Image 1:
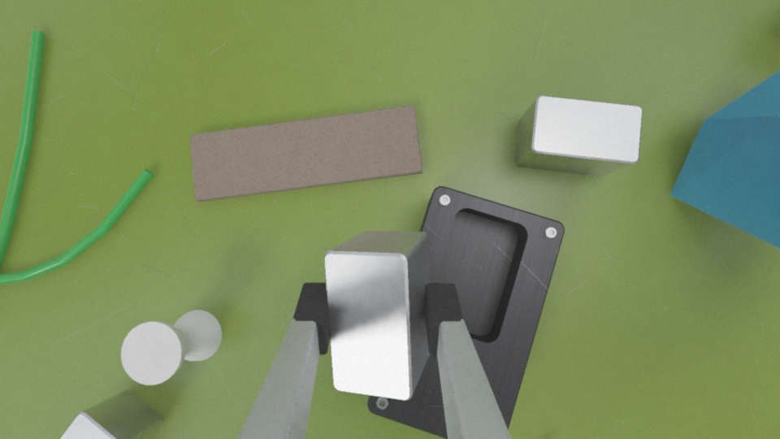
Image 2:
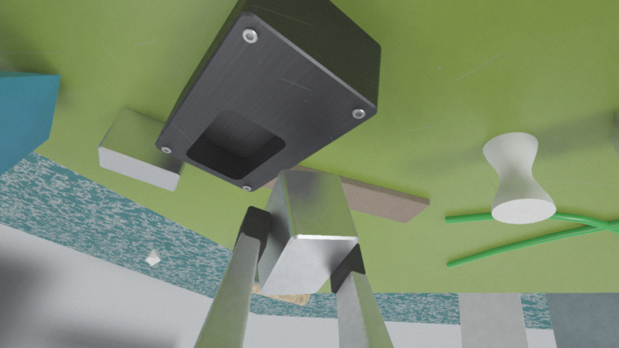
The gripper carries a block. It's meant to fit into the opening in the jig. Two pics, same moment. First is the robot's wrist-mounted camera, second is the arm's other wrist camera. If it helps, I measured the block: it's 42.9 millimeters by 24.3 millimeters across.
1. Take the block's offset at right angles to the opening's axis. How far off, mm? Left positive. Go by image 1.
31.0 mm
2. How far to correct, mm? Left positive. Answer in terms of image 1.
-31.0 mm
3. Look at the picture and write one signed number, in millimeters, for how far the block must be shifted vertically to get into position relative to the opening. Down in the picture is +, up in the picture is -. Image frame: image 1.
-4.9 mm
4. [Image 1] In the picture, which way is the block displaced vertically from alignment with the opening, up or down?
Down
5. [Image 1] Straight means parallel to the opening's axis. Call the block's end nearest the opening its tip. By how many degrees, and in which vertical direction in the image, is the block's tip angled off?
15° up
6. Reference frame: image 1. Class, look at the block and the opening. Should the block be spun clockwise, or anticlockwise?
clockwise
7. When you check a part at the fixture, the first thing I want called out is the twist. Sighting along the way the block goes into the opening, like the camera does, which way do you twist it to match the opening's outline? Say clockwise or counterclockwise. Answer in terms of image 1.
clockwise
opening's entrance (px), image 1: [477, 274]
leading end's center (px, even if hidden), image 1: [396, 291]
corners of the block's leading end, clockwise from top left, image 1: [361, 232], [427, 233], [430, 350], [368, 344]
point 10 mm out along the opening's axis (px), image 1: [481, 275]
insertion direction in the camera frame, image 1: [0.04, 0.08, 1.00]
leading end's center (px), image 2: [294, 205]
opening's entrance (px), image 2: [232, 150]
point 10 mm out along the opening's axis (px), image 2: [226, 168]
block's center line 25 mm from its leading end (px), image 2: [304, 259]
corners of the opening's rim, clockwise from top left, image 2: [225, 105], [290, 143], [237, 181], [183, 155]
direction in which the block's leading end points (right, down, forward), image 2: [-0.18, -0.74, 0.65]
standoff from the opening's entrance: 19.4 mm
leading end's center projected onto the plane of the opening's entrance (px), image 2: [302, 166]
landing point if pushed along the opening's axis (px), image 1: [397, 287]
